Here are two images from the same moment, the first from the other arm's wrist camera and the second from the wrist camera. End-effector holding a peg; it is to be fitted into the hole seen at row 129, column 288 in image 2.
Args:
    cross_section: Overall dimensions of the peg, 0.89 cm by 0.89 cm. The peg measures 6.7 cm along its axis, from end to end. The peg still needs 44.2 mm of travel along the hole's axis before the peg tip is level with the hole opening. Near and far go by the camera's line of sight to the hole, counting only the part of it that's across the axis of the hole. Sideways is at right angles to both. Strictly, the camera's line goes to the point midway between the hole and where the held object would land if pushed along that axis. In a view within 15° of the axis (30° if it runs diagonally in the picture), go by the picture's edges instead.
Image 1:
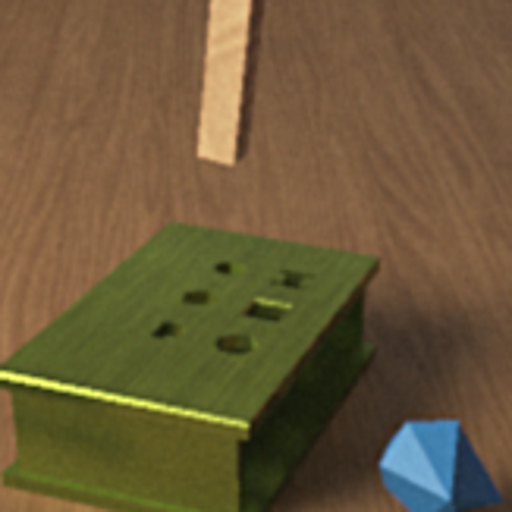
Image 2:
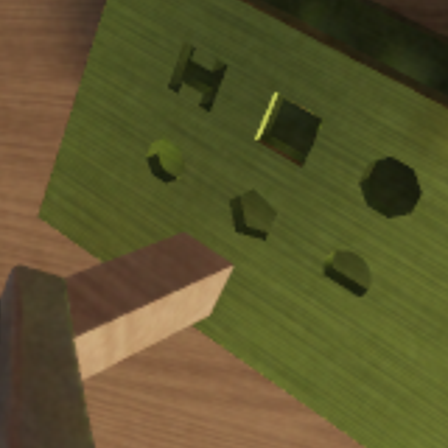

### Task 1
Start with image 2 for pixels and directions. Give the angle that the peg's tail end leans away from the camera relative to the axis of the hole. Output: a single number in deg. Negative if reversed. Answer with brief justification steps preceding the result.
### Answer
If it were straight, the peg would be seen about 37° from end-on
It's seen about 32° from end-on
Its tail end leans 37 - 32 = 5° closer to the camera, so its tip points farther from the camera
=> -5
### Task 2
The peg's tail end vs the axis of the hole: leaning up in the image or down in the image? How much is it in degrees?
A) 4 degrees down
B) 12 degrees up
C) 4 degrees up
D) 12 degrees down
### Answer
C
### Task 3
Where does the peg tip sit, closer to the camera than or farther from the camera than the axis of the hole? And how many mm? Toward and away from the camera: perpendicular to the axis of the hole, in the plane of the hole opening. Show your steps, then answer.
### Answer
Image 2: tip at (197, 273), hole at (288, 129)
Image 1: tip at (223, 155), hole at (266, 310)
Let g be the gap along the axis, d the offset away from image 2's camera, and s the offset downward in image 2
s ≈ 13.2 mm
In image 2 it looks 20.5 mm out along the axis: 0.5 g + 0.86 d - 0.05 s = 20.5
In image 1 it looks 35.8 mm out along the axis: 0.9 g + 0.36 d - 0.25 s = 35.8
Solving: g = 43.8 mm, d = -0.9 mm
=> Closer, 0.9 mm
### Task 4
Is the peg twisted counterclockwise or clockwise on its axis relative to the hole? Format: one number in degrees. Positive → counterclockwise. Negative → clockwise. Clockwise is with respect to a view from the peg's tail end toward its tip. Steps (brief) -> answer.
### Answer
Across its tip, its midline runs from (173, 256) to (222, 289)
Matched to the hole, that would run from (173, 256) to (222, 289)
So it's rolled about 0°
=> 0
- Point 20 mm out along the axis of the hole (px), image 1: (266, 237)
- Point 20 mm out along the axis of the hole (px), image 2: (231, 156)
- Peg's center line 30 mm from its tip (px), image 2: (80, 325)
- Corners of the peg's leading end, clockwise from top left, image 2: (185, 231), (234, 264), (210, 314), (162, 280)
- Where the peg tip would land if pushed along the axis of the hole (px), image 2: (332, 193)
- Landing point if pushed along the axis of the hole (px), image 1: (225, 324)
